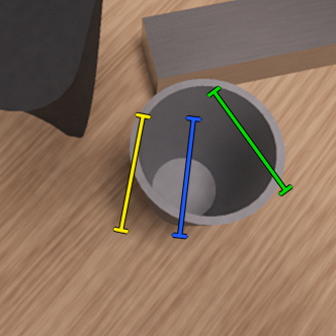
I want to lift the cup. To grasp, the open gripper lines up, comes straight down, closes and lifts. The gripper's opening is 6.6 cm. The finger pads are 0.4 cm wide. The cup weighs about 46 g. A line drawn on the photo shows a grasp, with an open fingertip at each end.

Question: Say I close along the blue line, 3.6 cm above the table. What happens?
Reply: A finger hits the cup on the way in.
